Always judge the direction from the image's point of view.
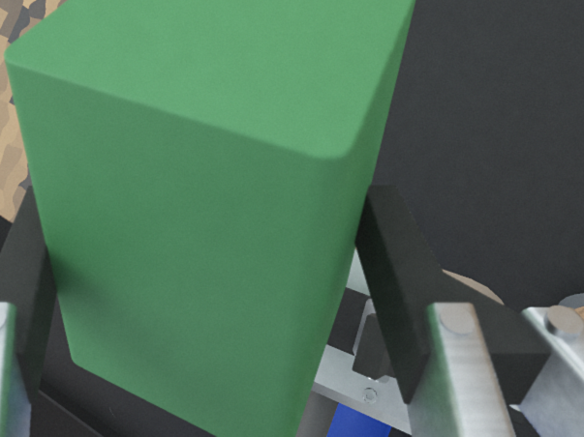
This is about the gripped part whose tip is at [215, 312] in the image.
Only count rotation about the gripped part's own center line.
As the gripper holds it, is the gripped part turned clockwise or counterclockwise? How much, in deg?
Clockwise, 27°

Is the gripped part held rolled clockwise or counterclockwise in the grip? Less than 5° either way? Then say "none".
Clockwise
